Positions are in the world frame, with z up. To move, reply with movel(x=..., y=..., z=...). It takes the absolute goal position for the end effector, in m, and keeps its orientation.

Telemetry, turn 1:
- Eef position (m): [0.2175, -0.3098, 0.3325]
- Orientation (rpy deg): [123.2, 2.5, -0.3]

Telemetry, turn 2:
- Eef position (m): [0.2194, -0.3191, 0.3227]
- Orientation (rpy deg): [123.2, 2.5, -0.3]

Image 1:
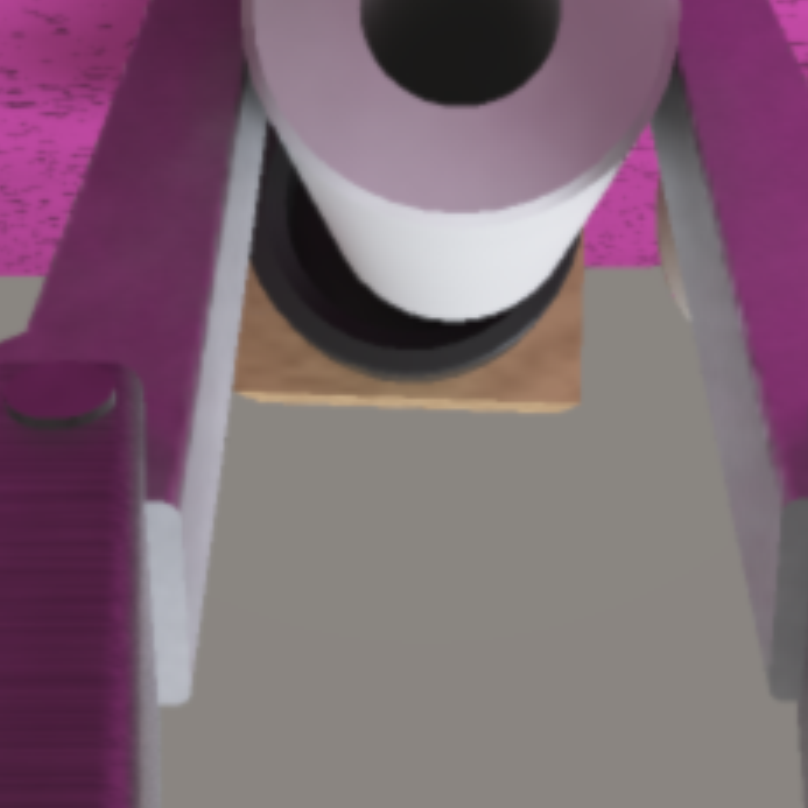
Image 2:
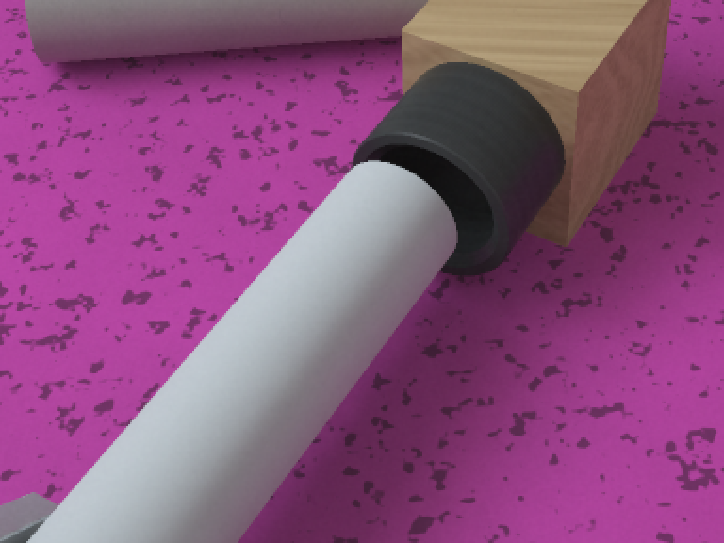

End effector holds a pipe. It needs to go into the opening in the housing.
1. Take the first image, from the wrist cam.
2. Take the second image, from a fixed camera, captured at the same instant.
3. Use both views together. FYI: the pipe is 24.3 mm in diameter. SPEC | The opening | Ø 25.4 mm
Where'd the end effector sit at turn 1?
[0.2175, -0.3098, 0.3325]
